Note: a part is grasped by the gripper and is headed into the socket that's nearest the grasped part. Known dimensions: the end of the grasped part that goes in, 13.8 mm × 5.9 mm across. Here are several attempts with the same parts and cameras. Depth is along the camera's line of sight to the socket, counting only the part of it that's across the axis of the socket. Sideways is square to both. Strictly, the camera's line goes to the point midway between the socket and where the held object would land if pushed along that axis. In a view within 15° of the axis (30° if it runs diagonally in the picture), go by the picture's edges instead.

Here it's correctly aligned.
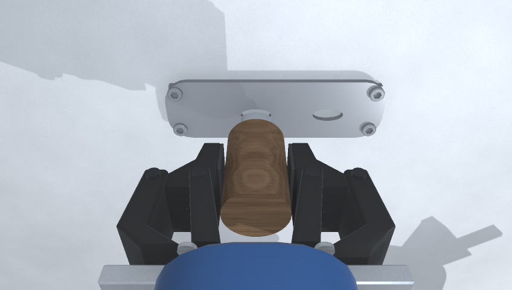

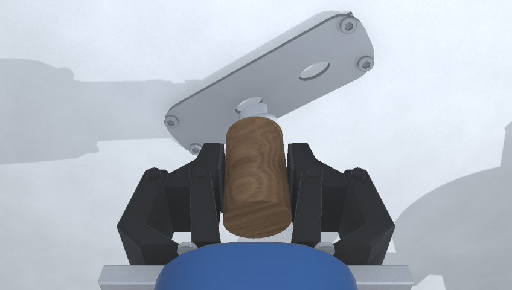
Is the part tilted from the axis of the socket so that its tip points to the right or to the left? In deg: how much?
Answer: 2° left
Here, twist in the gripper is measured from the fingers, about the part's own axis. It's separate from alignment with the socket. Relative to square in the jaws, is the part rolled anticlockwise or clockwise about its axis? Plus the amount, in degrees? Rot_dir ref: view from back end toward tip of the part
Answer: 24° anticlockwise
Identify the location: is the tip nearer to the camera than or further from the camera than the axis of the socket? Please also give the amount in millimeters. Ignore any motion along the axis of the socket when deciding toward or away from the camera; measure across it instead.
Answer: 0.3 mm nearer
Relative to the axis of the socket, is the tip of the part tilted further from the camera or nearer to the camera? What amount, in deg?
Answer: 7° nearer
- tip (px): (253, 109)
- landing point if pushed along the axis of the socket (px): (253, 105)
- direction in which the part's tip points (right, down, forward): [-0.03, -0.70, 0.71]

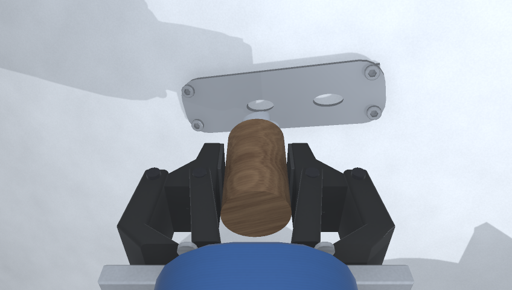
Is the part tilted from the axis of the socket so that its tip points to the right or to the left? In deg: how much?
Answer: 16° left
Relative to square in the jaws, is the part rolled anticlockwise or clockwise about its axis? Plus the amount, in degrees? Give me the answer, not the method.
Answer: 19° anticlockwise
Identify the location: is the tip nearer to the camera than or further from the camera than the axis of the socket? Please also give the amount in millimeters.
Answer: 1.3 mm nearer
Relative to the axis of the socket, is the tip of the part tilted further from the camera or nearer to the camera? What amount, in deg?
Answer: 1° nearer
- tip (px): (255, 117)
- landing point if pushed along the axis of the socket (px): (263, 105)
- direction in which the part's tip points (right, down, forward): [0.00, -0.61, 0.79]

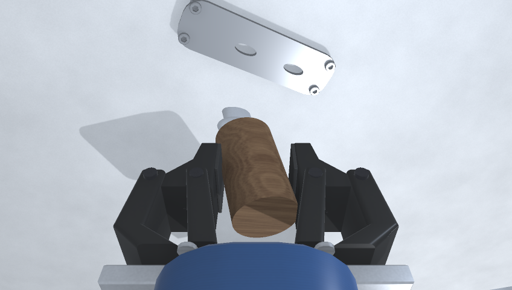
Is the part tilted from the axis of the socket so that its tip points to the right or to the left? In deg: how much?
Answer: 7° left
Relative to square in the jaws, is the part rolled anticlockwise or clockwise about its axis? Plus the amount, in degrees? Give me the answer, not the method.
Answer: 21° clockwise
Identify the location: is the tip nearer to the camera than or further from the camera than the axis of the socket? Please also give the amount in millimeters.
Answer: 3.0 mm nearer
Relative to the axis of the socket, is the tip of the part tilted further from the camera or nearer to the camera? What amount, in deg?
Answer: 4° nearer
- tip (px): (236, 112)
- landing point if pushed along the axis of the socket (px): (230, 47)
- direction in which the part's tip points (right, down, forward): [-0.21, -0.67, 0.71]
